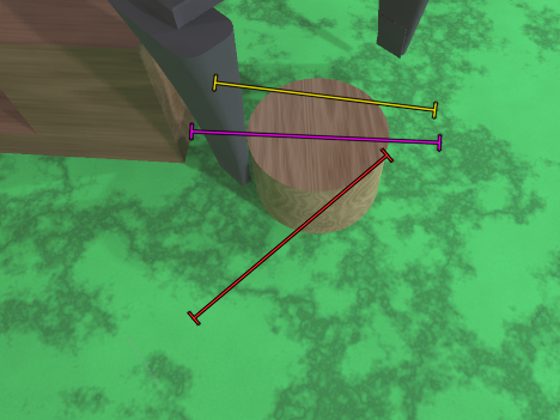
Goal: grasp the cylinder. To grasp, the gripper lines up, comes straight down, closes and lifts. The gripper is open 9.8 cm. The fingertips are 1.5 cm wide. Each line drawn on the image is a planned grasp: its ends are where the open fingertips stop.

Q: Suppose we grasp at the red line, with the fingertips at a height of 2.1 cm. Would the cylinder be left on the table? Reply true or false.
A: true
